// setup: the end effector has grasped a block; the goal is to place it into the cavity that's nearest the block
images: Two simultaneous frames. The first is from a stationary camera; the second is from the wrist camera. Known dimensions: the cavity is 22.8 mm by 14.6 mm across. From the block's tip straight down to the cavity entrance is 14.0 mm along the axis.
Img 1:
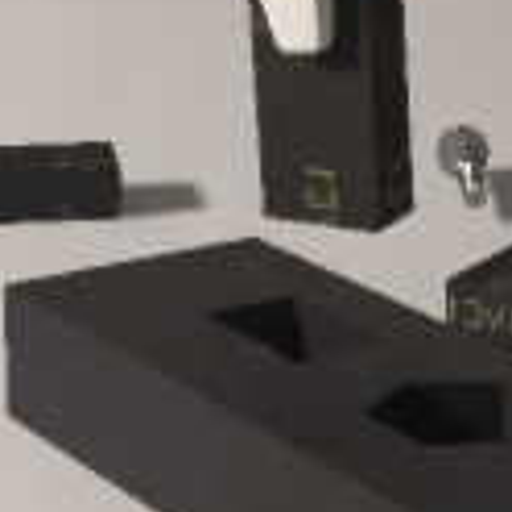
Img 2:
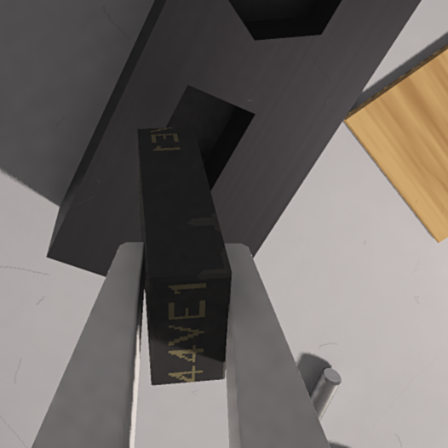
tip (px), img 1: [338, 215]
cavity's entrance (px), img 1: [295, 327]
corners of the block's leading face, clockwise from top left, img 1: [263, 218], [299, 197], [414, 212], [379, 234]
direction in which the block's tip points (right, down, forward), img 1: [0.08, 0.96, 0.26]
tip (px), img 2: [165, 171]
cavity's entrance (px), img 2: [195, 147]
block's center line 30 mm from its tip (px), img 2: [184, 296]
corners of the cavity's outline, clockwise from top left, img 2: [187, 84], [255, 114], [203, 204], [138, 180]
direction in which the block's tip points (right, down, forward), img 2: [-0.11, -0.46, 0.88]
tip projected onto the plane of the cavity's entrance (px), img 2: [164, 135]
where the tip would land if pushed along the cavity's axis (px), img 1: [338, 318]
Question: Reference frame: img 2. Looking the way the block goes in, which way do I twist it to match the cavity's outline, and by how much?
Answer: Clockwise, 25°
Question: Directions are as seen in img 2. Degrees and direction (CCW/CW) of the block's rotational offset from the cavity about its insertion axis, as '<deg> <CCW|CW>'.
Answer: 25 CCW
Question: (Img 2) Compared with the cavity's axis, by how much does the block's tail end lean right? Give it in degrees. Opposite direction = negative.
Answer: 3
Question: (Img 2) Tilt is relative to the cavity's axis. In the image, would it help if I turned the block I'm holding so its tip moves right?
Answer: Yes
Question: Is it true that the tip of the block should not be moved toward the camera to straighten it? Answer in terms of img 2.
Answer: Yes
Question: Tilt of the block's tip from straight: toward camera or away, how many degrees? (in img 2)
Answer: Toward, 2°
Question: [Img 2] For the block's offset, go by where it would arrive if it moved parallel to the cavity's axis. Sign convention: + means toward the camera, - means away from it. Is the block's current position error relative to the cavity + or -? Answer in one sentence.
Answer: The error is +.
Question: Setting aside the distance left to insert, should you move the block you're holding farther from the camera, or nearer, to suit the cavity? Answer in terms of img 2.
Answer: Farther
